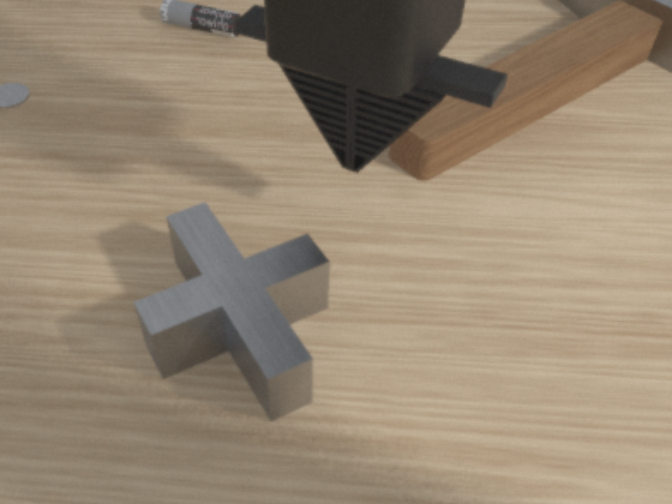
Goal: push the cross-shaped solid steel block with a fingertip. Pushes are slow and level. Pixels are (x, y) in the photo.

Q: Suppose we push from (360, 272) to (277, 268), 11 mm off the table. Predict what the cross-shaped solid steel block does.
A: It slides, and turns counterclockwise by about 30° (seen from above).
